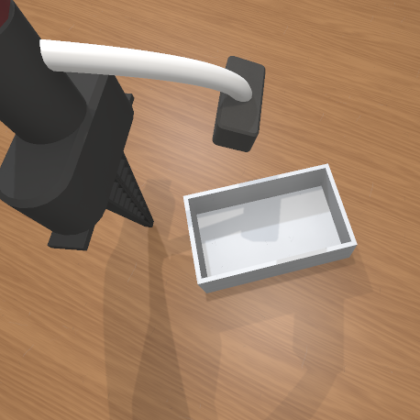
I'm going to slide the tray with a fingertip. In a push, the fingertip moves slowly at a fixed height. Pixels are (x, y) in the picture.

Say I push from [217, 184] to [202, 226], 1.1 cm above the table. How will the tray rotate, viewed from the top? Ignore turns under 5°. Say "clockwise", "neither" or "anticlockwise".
anticlockwise
